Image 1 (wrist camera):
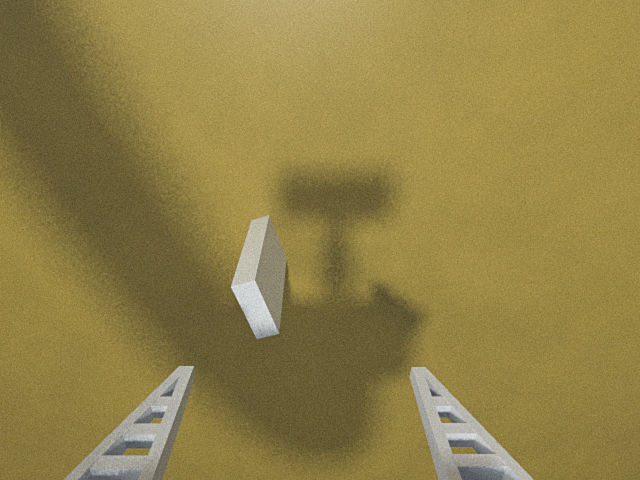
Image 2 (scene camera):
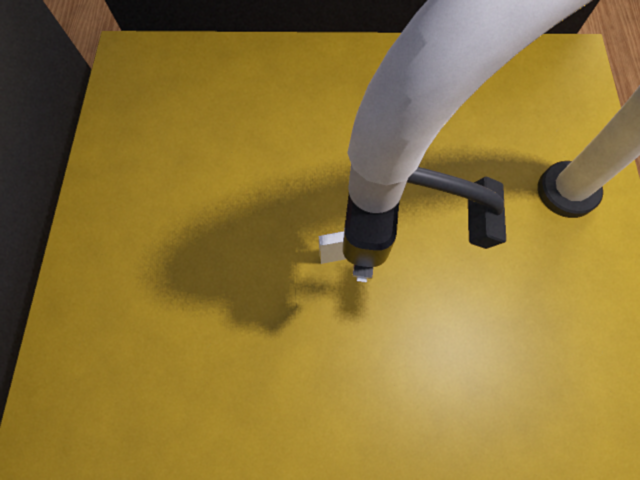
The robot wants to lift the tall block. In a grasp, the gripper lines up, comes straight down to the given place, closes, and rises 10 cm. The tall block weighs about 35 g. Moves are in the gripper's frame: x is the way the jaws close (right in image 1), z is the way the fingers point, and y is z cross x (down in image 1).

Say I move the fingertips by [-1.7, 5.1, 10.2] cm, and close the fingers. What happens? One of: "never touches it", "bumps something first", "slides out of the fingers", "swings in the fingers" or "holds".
holds
